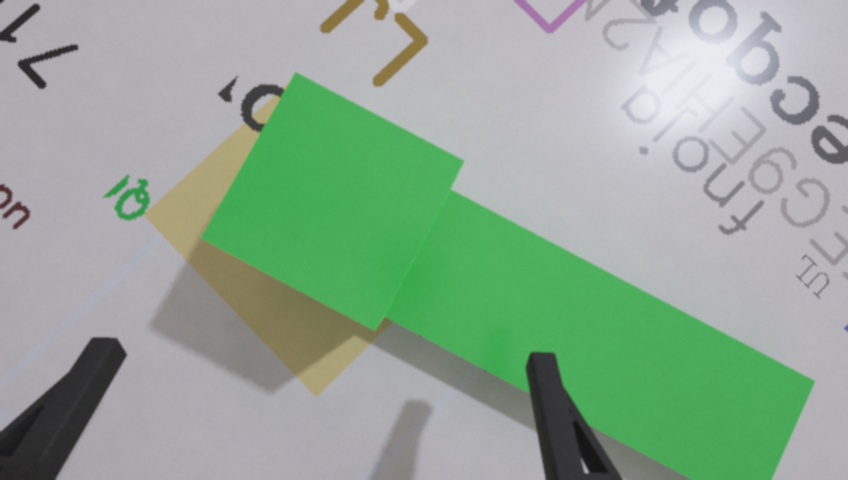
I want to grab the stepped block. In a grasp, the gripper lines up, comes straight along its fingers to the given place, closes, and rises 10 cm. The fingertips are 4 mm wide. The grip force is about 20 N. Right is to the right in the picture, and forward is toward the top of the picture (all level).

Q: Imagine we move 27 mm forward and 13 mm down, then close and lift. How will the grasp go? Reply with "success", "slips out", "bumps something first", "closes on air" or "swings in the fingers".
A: success

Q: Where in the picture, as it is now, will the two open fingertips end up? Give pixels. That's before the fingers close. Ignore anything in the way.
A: [157, 236] and [513, 250]
